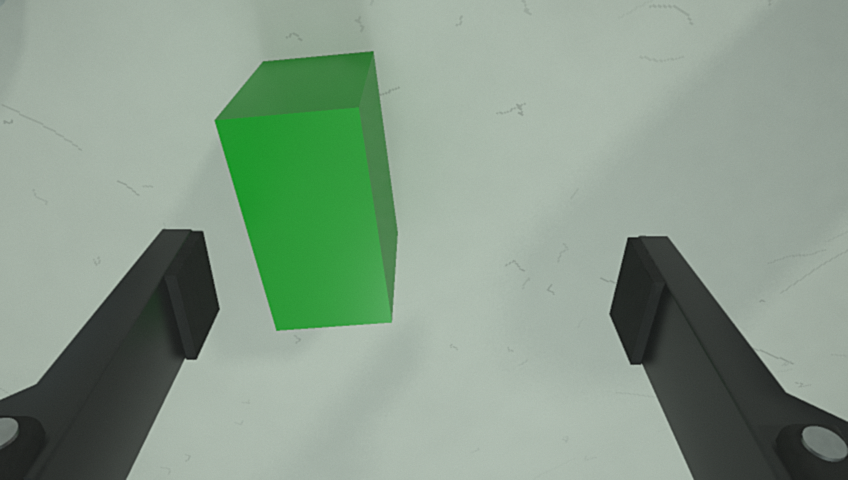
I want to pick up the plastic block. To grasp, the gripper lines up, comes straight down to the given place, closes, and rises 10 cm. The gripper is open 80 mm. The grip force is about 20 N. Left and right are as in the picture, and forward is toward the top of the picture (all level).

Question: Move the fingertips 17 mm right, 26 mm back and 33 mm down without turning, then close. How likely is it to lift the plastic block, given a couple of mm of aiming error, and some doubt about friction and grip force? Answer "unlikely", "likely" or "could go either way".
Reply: unlikely

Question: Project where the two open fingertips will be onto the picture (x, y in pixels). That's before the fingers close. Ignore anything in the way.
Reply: [330, 277] and [626, 281]

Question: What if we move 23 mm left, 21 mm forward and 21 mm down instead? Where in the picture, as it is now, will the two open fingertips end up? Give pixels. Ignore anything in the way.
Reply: [111, 129] and [495, 136]

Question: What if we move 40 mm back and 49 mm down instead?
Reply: [286, 285] and [549, 289]

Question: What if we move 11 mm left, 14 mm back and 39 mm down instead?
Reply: [224, 229] and [525, 233]

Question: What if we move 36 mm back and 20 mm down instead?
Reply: [263, 339] and [571, 343]
